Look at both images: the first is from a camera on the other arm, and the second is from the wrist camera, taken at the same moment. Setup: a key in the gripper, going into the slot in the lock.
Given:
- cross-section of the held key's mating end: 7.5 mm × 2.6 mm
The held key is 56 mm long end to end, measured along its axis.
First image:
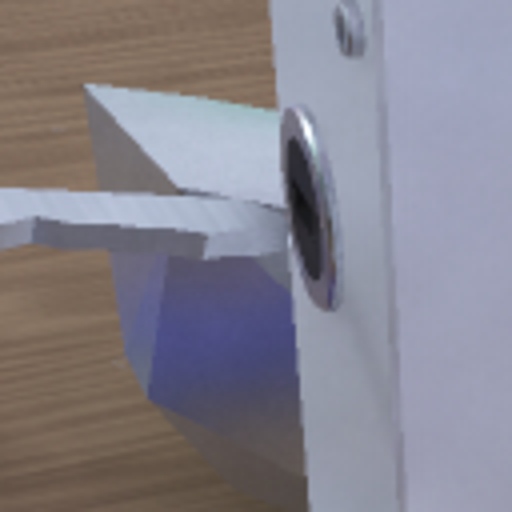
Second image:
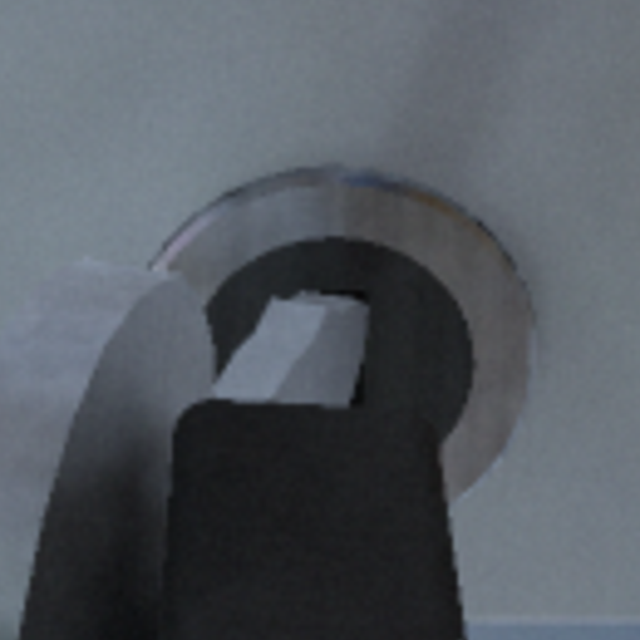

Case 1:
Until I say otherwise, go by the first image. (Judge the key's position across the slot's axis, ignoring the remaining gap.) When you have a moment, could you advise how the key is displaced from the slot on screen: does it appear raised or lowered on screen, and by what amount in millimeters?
Lowered, 2 mm

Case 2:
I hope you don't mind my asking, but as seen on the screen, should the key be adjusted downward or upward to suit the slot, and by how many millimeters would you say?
Upward, 2 mm

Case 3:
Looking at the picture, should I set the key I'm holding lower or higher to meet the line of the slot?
higher

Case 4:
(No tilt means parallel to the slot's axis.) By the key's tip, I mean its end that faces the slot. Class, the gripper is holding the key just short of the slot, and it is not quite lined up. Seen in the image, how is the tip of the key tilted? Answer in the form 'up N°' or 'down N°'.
down 10°

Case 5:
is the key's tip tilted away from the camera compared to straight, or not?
yes

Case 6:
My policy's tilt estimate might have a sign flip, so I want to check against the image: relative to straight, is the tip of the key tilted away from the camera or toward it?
The tip is tilted away from the camera.

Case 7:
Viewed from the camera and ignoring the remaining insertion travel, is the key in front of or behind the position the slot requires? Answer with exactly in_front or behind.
in_front

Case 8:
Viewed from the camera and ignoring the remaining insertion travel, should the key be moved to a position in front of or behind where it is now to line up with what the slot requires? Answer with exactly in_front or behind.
behind

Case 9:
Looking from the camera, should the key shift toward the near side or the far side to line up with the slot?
Far side

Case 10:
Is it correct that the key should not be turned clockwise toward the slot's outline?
Yes

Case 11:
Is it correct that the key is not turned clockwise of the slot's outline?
No

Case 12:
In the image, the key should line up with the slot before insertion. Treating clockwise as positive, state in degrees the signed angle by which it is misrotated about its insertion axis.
+4°
